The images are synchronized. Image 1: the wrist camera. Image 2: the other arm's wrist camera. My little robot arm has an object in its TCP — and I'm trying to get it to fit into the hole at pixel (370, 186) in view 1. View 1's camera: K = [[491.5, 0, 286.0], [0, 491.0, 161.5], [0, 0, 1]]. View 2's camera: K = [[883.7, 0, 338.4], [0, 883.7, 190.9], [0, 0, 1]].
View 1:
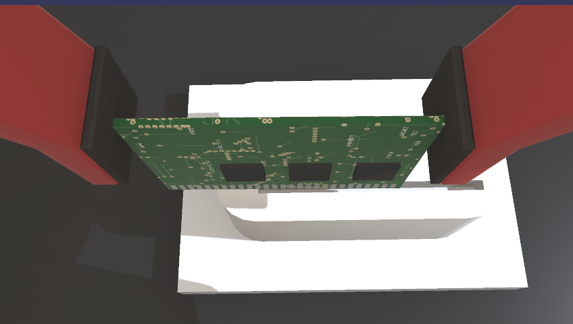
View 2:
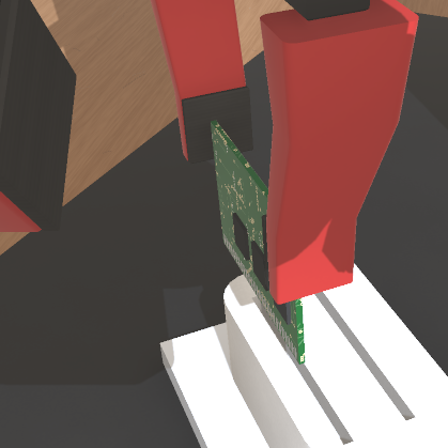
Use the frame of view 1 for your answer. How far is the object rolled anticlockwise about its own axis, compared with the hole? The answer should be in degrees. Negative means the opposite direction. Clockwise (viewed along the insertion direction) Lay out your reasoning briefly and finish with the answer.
Across its bottom, its midline runs from [172, 186] to [396, 185]
Matched to the hole, that would run from [172, 188] to [396, 183]
So it's rolled about 1° clockwise
=> -1
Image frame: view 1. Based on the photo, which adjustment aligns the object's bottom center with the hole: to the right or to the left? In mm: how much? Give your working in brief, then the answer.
Bottom at [283, 185], hole at [370, 186]
Gap along the axis ≈ 4.8 mm
Pushed straight in, it lands at [284, 191]
Its miss has a component of 82.9 px to the left
Scale that way ≈ 3.99 px/mm
Offset = 82.9 / 3.99 = 20.8 mm
=> right, 20.8 mm
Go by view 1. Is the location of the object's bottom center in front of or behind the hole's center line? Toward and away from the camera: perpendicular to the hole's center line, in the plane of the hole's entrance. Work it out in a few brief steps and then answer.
View 1: bottom at [283, 185], hole at [370, 186]
View 2: bottom at [260, 297], hole at [297, 362]
Let g be the gap along the axis, d the offset away from view 1's camera, and s the offset to the right in view 1
s ≈ -20.8 mm
In view 1 it looks -9.7 mm out along the axis: 0.32 g + 0.92 d + 0.25 s = -9.7
In view 2 it looks 17.2 mm out along the axis: 0.73 g + 0.07 d - 0.68 s = 17.2
Solving: g = 4.8 mm, d = -6.6 mm
=> in front
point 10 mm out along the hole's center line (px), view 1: [377, 174]
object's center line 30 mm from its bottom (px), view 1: [279, 140]
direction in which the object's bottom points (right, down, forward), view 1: [0.02, 0.33, 0.95]
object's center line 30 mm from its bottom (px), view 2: [252, 200]
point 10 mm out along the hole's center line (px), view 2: [296, 331]
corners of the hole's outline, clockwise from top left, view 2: [251, 297], [260, 295], [353, 441], [343, 445]
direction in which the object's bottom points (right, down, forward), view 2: [0.02, 0.85, 0.53]
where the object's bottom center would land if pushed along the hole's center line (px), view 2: [261, 311]
